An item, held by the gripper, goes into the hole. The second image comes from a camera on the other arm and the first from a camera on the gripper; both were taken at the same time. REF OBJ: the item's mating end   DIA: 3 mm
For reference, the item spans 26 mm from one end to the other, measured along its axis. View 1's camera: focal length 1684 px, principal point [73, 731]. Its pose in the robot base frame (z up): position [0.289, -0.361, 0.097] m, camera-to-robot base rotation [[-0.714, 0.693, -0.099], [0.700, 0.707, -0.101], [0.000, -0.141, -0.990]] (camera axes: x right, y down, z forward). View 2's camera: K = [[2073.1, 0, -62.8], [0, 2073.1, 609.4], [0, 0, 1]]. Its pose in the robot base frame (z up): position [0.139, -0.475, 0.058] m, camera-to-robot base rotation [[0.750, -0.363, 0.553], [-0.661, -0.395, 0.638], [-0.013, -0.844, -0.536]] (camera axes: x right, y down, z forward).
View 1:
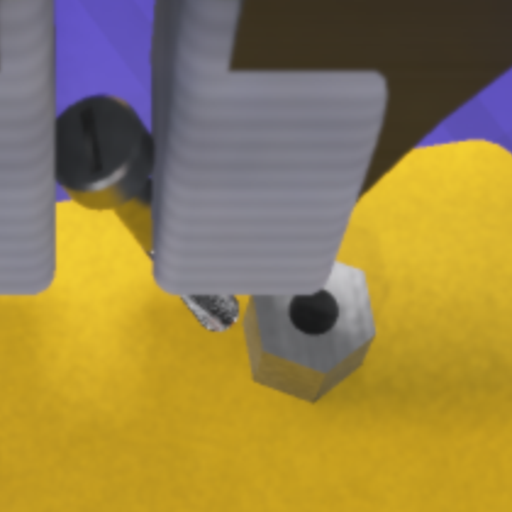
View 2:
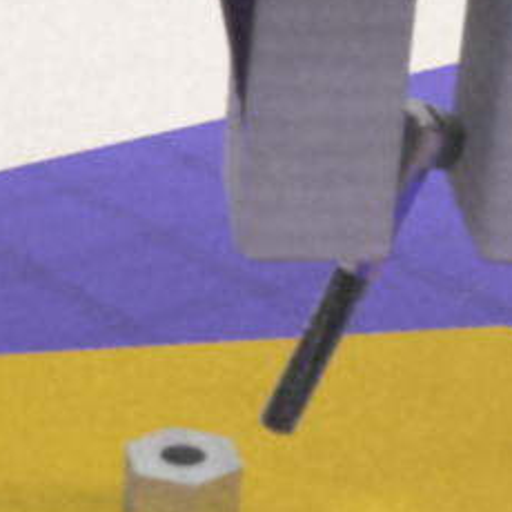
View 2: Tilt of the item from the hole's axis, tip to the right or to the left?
Left
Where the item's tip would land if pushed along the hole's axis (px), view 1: [217, 324]
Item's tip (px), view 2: [275, 425]
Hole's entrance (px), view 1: [313, 311]
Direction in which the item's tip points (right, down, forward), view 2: [-0.34, 0.78, 0.52]
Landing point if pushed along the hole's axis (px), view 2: [272, 450]
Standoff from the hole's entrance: 2.1 mm
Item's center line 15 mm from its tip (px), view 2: [364, 252]
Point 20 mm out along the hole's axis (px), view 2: [197, 205]
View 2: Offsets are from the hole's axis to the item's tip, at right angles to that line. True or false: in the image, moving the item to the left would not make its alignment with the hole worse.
True
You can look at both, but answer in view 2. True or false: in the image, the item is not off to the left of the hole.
True
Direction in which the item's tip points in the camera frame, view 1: [0.35, 0.14, 0.92]
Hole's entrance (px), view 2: [183, 455]
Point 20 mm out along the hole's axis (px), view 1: [361, 179]
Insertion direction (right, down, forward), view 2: [0.01, 0.84, 0.54]
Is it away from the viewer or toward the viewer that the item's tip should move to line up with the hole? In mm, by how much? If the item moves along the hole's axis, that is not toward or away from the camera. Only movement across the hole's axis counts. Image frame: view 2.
1.6 mm toward
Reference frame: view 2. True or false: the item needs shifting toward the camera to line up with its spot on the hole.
True
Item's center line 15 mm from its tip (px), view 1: [152, 222]
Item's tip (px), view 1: [219, 312]
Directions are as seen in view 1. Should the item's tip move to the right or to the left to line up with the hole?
Right
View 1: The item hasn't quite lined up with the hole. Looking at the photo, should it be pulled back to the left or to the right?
It should be pulled back to the right.
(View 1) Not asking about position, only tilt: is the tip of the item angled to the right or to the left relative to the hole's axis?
Right
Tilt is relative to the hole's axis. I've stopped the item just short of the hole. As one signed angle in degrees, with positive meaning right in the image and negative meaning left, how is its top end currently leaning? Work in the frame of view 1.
-20°
